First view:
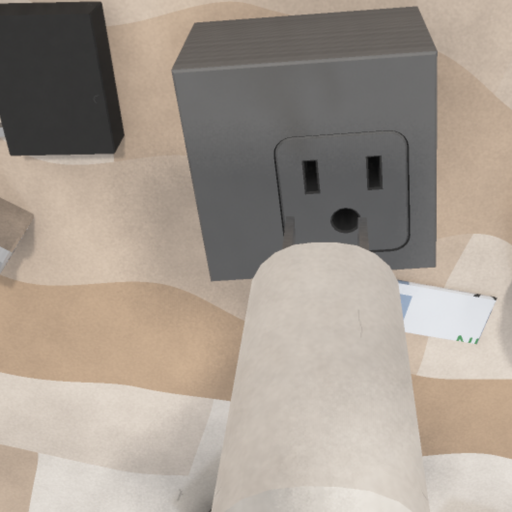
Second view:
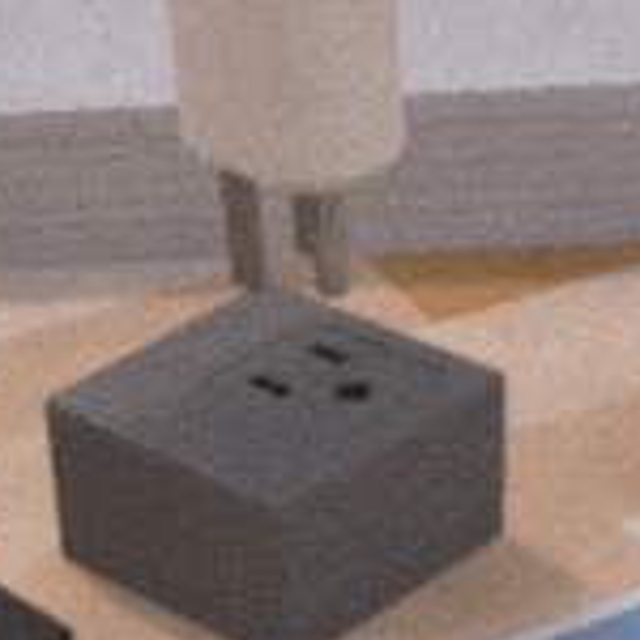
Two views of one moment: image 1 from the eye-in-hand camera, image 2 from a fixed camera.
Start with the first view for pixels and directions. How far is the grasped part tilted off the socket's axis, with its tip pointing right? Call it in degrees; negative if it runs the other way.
1
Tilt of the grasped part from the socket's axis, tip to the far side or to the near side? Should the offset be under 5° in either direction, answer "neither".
neither
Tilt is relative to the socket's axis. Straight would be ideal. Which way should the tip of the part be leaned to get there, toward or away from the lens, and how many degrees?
Toward the lens, 3°
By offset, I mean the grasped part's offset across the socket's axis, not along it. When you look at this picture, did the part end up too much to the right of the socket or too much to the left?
left
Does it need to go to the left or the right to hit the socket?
right
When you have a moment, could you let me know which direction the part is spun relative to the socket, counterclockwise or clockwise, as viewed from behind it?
Clockwise
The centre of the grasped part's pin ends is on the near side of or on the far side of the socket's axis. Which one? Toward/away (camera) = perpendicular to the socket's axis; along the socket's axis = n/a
far side
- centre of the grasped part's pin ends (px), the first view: [326, 254]
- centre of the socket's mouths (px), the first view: [344, 196]
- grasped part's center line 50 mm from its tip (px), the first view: [321, 500]
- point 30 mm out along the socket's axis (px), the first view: [350, 294]
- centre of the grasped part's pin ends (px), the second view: [306, 282]
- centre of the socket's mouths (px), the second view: [324, 379]
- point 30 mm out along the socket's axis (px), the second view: [317, 190]
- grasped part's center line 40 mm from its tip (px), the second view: [280, 6]
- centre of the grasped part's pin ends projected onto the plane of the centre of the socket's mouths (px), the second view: [310, 391]
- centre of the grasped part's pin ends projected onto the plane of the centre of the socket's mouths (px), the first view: [325, 202]
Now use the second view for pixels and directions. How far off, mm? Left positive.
2.1 mm
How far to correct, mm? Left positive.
-2.1 mm
